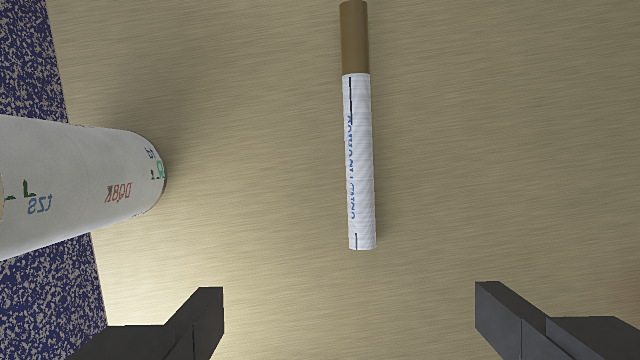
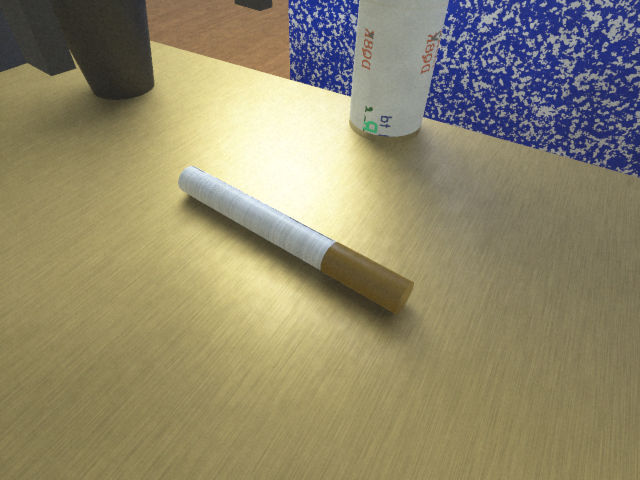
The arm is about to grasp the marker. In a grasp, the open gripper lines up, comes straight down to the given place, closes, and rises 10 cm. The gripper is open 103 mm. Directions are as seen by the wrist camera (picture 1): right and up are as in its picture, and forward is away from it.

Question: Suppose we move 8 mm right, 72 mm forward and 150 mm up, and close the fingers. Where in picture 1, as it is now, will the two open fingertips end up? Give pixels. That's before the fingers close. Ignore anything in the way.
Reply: (266, 14) and (443, 10)

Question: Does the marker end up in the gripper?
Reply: Yes.
